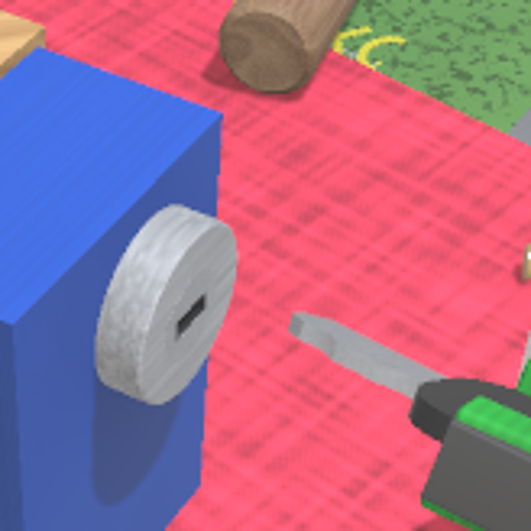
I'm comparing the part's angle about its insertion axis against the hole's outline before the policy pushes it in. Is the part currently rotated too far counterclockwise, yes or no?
No.
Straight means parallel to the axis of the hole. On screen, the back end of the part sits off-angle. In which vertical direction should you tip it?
Up
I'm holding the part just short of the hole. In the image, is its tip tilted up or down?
Up
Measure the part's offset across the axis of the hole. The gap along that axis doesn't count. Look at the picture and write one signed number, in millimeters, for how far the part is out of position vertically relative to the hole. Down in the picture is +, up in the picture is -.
-4.5 mm
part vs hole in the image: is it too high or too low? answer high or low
high
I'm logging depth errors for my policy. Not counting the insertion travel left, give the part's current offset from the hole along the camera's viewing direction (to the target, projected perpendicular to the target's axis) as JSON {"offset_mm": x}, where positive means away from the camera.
{"offset_mm": 5.5}
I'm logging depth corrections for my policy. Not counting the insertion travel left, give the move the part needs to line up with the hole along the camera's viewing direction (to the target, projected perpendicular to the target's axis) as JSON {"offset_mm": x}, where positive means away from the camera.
{"offset_mm": -5.5}
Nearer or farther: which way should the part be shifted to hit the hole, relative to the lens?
Nearer
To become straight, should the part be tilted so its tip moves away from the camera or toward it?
It should be tilted so its tip moves toward the camera.
